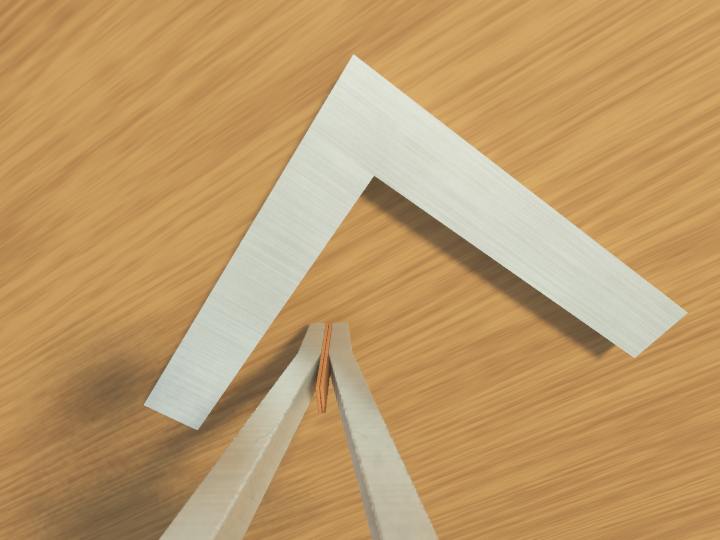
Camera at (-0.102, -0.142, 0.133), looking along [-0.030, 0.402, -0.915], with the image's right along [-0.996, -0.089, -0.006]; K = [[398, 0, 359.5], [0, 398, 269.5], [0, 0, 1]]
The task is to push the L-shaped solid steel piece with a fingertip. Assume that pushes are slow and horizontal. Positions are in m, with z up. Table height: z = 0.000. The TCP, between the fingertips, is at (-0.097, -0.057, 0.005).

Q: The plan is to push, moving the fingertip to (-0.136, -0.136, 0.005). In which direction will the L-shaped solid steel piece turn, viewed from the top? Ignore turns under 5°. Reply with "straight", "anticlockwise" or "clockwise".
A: straight

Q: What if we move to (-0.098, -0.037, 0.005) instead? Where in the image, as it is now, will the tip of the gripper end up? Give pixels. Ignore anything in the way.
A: (328, 376)
